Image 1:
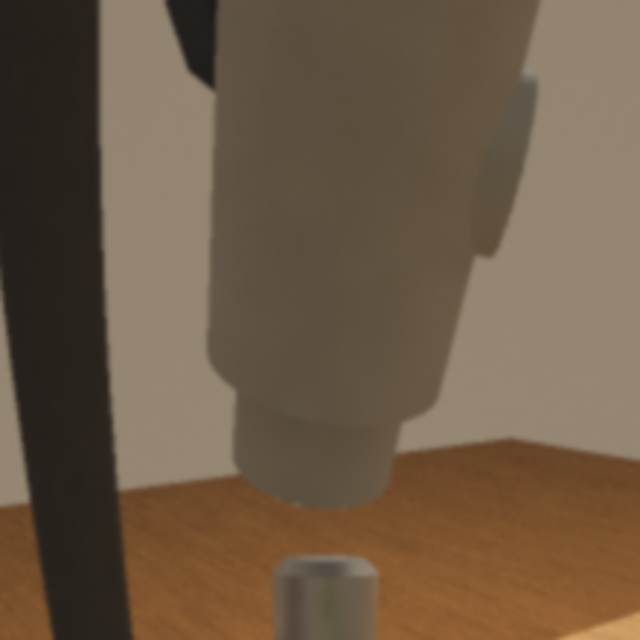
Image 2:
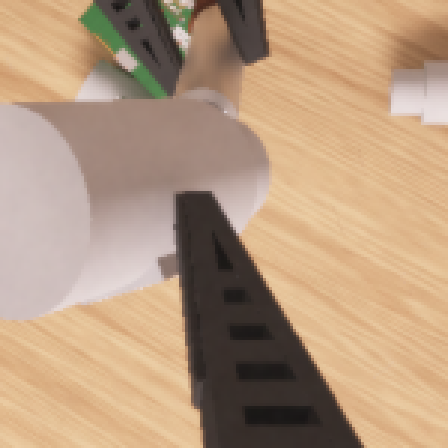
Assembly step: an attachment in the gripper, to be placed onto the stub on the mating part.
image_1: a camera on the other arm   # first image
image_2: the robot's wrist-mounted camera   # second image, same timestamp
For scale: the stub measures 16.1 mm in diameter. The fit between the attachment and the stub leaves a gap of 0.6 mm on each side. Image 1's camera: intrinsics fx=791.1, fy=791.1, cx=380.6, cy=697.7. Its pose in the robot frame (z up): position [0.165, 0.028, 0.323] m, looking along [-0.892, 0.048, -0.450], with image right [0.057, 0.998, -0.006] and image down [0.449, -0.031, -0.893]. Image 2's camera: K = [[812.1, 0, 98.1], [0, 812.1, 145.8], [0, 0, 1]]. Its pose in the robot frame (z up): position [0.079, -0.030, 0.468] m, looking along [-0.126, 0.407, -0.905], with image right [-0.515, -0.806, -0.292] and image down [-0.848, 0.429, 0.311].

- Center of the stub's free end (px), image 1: (325, 558)
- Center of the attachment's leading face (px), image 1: (312, 463)
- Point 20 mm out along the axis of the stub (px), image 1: (324, 420)
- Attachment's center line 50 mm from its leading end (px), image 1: (369, 63)
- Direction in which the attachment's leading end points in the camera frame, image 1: [-0.19, 0.67, 0.72]
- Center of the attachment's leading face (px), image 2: (219, 171)
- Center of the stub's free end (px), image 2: (202, 123)
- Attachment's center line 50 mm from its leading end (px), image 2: (81, 197)
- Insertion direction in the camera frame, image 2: [0.20, -0.50, 0.84]
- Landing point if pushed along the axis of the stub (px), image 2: (223, 139)
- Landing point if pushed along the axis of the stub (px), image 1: (312, 555)
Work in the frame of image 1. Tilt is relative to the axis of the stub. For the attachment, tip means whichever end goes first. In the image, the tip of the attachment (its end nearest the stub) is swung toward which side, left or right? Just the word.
left
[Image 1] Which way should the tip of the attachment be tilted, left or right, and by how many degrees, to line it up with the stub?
Right, 7.9 degrees
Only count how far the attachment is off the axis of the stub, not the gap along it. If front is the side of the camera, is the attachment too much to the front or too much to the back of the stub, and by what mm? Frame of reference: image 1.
Too much to the back, 6.3 mm.
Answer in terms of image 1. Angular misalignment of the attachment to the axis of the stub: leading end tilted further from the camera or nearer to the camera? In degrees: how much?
Further, 33.2°
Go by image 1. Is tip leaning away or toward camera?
away
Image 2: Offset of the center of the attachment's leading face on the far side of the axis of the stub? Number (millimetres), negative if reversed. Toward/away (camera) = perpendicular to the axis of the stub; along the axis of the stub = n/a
+3.5
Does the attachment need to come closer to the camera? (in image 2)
Yes.
